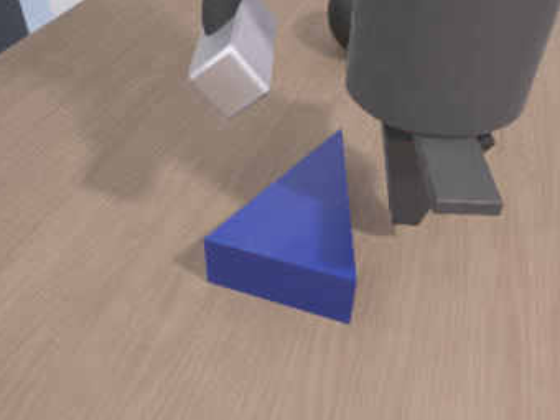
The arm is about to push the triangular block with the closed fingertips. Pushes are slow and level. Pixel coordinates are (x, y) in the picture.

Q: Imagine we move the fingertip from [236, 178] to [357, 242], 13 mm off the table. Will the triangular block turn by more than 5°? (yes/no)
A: yes
